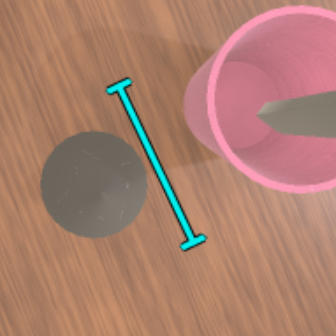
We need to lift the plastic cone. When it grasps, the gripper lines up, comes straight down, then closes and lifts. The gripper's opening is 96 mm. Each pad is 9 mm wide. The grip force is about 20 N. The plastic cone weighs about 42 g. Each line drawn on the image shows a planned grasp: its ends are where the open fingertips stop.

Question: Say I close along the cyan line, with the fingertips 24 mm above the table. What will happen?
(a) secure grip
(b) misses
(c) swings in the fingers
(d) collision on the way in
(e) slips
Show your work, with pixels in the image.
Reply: Open fingertips: (119, 86) and (193, 242)
Way in: clear.
Between the pads: nothing. They close 16 mm to the side of it.
Answer: b
